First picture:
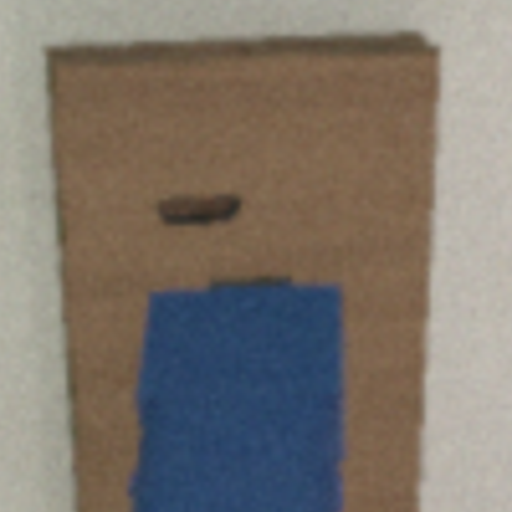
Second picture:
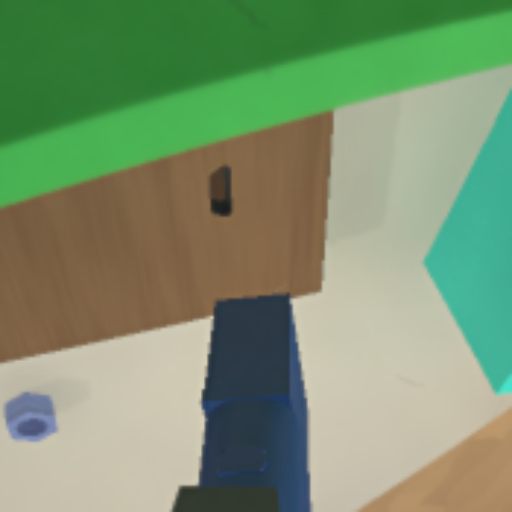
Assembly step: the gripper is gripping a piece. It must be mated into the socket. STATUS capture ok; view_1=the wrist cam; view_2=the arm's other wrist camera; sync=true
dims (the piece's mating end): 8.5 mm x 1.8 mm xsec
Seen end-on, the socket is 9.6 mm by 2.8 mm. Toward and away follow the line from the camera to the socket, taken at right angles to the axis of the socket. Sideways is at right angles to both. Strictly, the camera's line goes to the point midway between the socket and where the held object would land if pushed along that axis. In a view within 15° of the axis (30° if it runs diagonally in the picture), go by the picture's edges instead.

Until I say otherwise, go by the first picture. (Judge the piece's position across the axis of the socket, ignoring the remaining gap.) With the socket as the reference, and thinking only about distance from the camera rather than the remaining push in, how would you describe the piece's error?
Further from the camera than the target
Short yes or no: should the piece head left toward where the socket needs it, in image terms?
Yes
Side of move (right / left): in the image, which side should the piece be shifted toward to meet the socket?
Left
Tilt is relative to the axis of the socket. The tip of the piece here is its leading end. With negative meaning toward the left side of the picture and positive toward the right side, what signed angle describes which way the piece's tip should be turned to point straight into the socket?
-19.0°
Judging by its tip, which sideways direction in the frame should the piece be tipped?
Left
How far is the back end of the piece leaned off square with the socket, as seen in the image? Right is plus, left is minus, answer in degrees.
-19.0°
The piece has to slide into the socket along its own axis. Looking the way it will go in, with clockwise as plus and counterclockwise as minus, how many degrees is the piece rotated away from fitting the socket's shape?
-6.2°
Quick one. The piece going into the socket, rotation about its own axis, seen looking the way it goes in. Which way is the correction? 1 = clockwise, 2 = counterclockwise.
1
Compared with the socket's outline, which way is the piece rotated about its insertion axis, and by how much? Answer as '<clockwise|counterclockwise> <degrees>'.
counterclockwise 6.2
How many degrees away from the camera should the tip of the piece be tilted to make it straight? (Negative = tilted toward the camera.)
10.6°
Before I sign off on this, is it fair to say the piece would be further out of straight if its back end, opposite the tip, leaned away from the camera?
Yes
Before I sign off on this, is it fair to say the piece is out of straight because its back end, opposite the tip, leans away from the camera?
Yes
